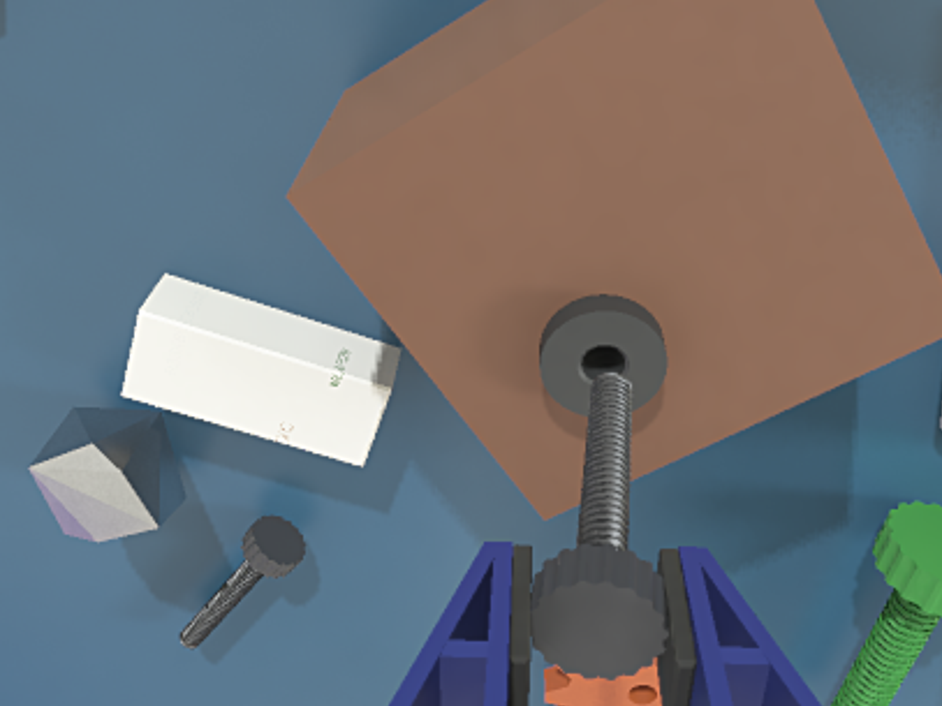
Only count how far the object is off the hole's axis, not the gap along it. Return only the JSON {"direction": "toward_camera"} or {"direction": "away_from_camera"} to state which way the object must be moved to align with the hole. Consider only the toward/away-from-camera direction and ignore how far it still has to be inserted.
{"direction": "away_from_camera"}
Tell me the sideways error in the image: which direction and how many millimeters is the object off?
Right, 0.9 mm
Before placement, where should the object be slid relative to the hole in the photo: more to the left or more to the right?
It should be slid more to the left.
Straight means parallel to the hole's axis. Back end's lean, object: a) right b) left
b
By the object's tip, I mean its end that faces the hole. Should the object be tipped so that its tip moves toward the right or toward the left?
Its tip should move toward the left.
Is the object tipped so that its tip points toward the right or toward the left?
Its tip points toward the right.
